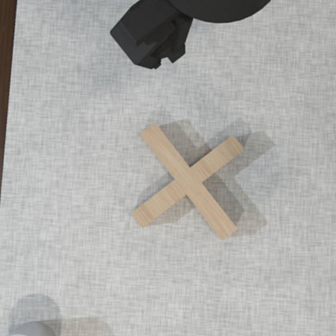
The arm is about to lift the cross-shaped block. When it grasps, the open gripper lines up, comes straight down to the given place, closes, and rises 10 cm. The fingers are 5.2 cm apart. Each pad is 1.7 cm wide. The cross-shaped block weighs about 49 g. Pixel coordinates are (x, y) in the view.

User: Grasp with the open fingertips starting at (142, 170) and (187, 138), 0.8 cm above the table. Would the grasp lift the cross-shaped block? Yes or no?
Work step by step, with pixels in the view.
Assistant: Way in: clear.
The fingers overlap it by 1.4 cm from their tips.
Width at the pads: 1.7 cm
Once gripped, the pads press on it head-on.
Weight: about 49 g
Center of mass: (188, 181), 3.3 cm horizontally from the middle of where it's gripped
The pads can hold that.
Answer: Yes
